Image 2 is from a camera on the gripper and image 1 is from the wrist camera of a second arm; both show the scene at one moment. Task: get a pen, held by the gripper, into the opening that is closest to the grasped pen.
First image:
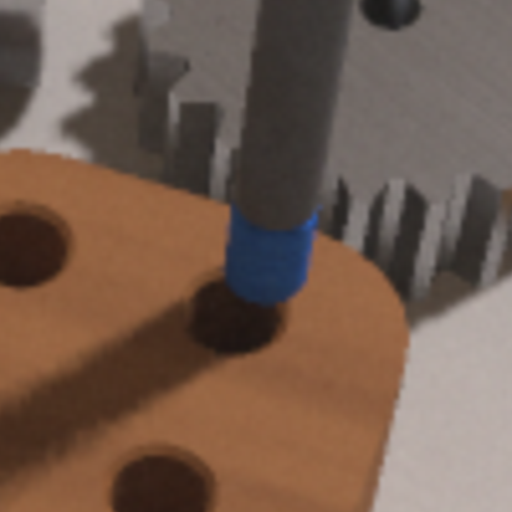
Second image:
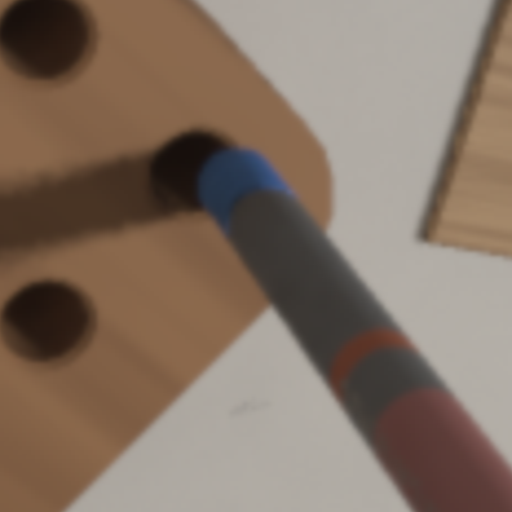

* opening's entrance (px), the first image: [233, 311]
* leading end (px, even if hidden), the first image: [264, 276]
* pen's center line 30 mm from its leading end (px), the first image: [297, 59]
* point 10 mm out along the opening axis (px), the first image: [242, 244]
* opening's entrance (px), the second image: [195, 175]
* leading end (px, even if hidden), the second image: [233, 180]
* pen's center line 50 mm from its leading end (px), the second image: [404, 411]
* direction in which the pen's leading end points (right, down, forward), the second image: [-0.39, -0.35, 0.86]
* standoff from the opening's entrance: 3.1 mm
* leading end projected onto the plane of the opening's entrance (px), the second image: [225, 169]
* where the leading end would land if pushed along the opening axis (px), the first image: [261, 296]
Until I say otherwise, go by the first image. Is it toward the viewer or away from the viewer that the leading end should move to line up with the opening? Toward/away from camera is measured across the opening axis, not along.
toward
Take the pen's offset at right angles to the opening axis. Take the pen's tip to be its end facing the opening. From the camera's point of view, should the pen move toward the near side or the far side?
Toward the near side.
